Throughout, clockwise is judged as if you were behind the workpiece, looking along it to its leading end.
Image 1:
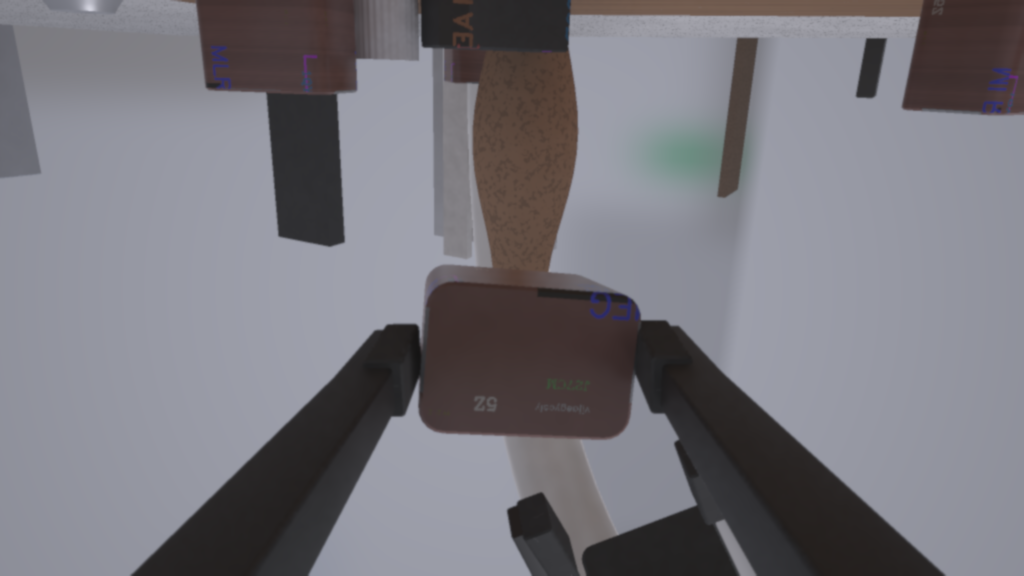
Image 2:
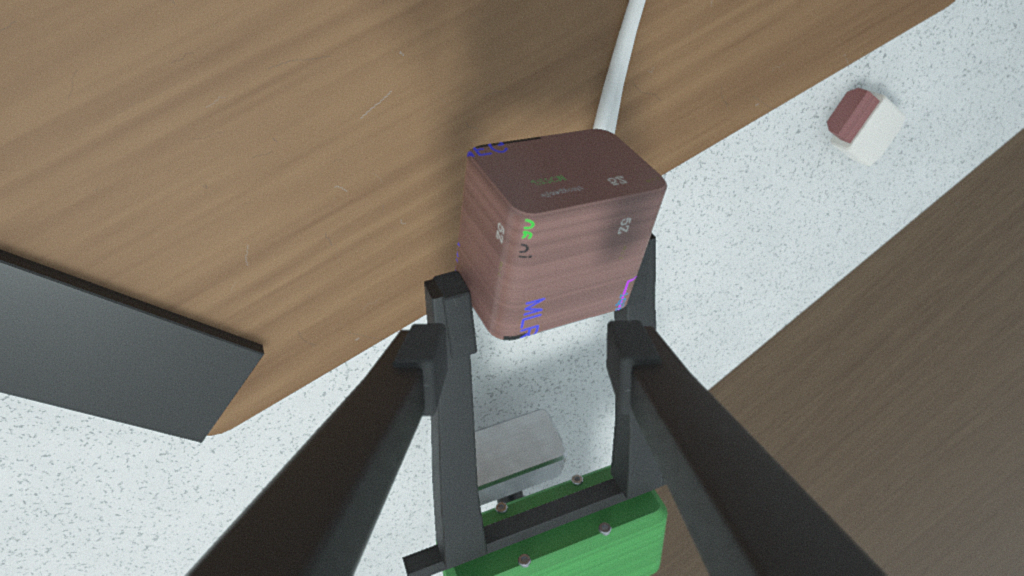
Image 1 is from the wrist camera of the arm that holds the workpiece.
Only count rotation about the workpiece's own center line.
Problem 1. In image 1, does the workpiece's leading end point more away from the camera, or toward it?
Away
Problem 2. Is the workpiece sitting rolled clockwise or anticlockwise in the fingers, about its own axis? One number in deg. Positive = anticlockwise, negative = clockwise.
-6
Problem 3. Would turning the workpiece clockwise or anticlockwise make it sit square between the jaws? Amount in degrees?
6 degrees anticlockwise
